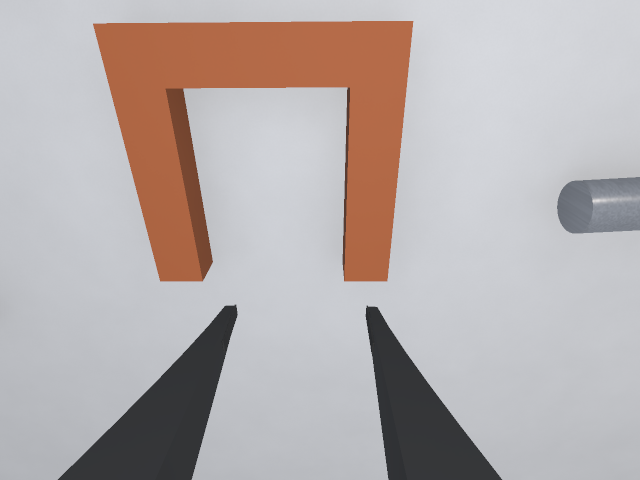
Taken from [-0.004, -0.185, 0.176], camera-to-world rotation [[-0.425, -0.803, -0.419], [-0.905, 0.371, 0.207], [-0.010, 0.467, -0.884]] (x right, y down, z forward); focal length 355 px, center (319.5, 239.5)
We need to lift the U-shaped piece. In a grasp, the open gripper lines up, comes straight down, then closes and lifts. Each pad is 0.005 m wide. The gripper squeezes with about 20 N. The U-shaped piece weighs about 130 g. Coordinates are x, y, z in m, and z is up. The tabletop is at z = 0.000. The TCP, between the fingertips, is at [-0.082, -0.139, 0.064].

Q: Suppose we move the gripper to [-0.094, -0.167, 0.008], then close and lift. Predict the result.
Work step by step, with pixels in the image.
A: Open fingertips: [316, 240] and [412, 241]
Their height above the table: 0.008 m
Way in: clear.
The fingers overlap it by 0.012 m from their tips.
Width at the pads: 0.022 m
Once gripped, the pads press on it head-on.
Weight: about 130 g
Center of mass: [265, 143], 0.071 m horizontally from the middle of where it's gripped
The pads can hold that.
Answer: It's held firmly, and lifts cleanly.

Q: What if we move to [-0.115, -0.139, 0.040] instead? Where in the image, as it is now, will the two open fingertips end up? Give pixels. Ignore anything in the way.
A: [282, 326] and [385, 327]

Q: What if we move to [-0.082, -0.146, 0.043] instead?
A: [259, 274] and [374, 275]

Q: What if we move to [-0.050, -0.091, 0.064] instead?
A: [86, 289] and [217, 291]

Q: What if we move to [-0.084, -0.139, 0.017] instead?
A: [258, 252] and [357, 253]

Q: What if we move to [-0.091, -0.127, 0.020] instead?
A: [245, 275] and [342, 275]

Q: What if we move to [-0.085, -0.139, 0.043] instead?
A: [250, 282] and [362, 283]

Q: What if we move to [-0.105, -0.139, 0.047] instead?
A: [270, 321] and [380, 322]

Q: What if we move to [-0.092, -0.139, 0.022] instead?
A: [265, 270] and [364, 271]
